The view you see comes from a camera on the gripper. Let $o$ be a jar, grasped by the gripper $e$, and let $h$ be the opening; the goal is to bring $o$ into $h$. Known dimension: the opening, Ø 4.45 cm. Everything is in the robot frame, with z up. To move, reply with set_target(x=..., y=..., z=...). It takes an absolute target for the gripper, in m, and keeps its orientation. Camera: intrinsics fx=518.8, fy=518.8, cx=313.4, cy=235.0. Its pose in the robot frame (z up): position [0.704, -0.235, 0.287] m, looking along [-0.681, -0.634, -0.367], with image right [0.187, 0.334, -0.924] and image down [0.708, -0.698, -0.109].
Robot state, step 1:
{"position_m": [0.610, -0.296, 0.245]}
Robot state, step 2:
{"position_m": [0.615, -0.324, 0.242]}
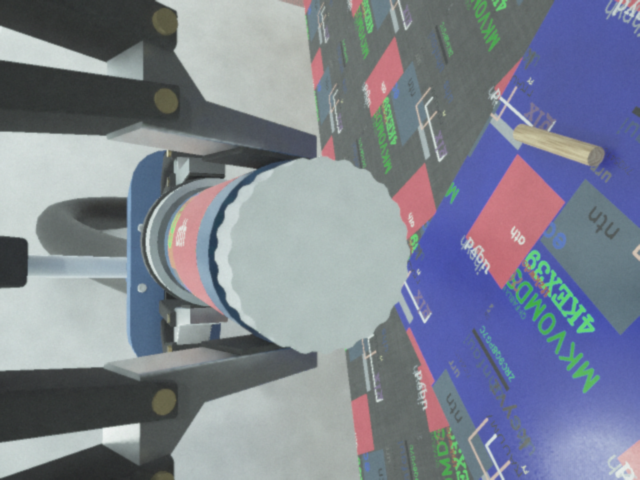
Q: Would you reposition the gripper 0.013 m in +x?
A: set_target(x=0.628, y=-0.324, z=0.242)

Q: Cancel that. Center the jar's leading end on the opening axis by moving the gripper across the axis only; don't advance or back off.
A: set_target(x=0.615, y=-0.324, z=0.242)
